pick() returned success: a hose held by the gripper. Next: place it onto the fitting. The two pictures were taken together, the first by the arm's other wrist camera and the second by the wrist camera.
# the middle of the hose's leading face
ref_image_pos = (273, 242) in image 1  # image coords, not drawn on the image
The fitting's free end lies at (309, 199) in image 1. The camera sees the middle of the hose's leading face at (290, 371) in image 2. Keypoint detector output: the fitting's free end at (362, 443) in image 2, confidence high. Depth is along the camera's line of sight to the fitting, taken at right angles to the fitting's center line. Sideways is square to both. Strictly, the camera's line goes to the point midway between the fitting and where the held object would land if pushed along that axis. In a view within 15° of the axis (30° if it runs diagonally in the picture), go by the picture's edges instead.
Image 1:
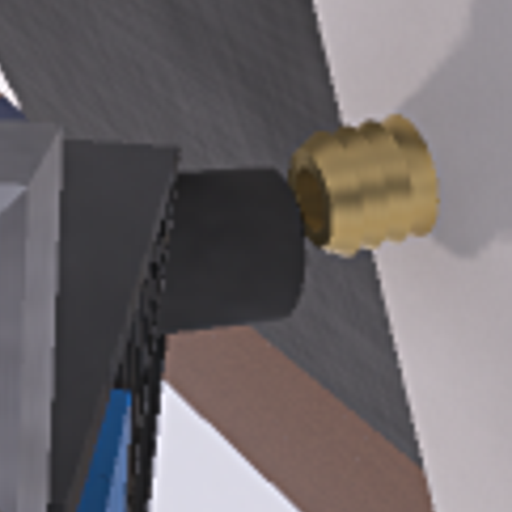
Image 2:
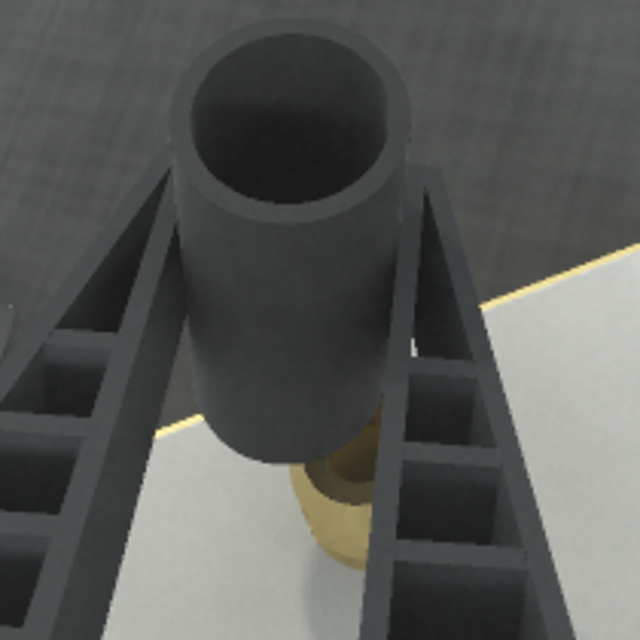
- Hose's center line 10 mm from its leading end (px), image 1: (200, 249)
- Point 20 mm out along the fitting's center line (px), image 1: (156, 237)
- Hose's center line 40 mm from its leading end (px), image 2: (291, 172)
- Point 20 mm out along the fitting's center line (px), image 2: (334, 357)
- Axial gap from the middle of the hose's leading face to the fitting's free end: 0.0027 m
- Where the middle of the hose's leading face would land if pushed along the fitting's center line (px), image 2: (295, 382)
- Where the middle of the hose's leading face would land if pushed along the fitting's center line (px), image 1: (292, 237)
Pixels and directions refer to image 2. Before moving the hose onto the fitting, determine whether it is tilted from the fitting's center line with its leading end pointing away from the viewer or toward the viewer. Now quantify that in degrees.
Away, 4 degrees
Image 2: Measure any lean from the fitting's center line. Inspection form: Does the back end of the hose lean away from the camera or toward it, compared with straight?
The back end leans 4° toward the camera.
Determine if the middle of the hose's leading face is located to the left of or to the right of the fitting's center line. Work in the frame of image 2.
Left
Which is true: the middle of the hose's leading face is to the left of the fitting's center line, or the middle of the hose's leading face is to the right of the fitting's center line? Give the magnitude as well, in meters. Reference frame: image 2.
Left, 0.0044 m
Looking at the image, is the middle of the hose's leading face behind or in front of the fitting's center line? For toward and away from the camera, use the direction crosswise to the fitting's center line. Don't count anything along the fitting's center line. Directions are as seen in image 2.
Behind
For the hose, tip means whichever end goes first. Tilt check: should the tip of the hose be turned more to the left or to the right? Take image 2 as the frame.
right
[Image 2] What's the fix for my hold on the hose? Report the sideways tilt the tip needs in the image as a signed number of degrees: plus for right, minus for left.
8°
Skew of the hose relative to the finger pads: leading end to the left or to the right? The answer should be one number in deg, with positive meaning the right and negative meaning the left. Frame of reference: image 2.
0
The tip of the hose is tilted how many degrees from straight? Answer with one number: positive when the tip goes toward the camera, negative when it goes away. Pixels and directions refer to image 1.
-4°
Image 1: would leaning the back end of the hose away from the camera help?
yes
